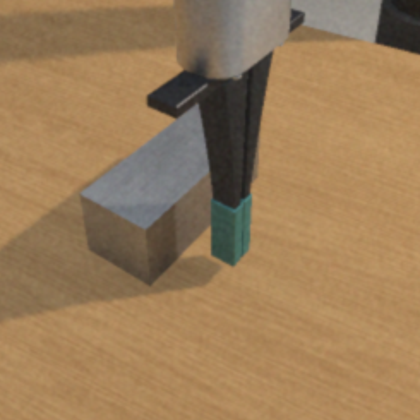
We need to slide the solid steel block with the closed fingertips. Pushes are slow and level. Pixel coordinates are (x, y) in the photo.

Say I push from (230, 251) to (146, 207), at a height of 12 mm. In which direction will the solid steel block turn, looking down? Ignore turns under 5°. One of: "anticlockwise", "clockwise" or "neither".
clockwise
